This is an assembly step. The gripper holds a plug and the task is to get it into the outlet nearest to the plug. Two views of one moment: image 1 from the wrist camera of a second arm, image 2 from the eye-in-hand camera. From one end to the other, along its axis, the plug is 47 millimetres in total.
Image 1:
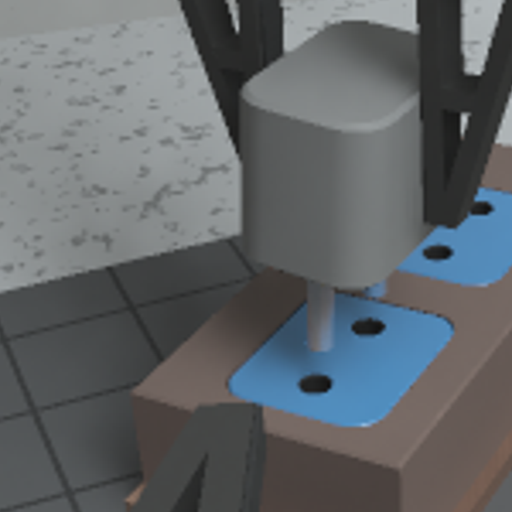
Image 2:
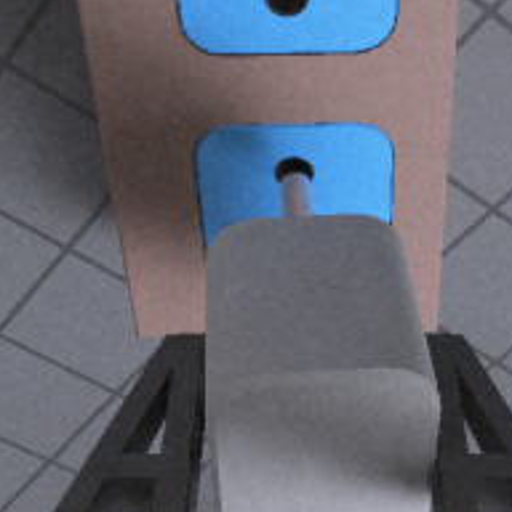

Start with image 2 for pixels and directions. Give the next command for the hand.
Tilt the plug's rear end 5° left, pivoting on its leading end. Shift the plug 2.3 mm away from the camera. Then slide it straight in.
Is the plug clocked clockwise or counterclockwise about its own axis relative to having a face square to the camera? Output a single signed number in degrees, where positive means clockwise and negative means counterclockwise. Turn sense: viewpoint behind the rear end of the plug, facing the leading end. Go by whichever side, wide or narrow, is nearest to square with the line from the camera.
+4
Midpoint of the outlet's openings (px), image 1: [342, 355]
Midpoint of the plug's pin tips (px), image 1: [347, 319]
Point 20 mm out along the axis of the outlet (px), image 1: [336, 252]
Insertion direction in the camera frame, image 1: [0.01, 0.86, 0.51]
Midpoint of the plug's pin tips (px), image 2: [295, 236]
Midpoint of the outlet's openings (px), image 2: [296, 224]
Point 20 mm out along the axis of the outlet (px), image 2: [294, 312]
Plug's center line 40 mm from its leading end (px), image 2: [319, 443]
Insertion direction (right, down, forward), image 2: [0.00, -0.63, 0.78]
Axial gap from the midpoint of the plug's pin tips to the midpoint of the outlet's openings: 5.9 mm
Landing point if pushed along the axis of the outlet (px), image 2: [296, 212]
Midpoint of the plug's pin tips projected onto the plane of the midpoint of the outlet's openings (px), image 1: [349, 348]
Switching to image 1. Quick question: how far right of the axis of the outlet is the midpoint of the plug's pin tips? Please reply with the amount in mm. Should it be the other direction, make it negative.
+1.2
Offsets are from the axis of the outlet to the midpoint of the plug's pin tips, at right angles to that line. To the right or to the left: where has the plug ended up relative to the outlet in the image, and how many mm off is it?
To the right, 1.2 mm
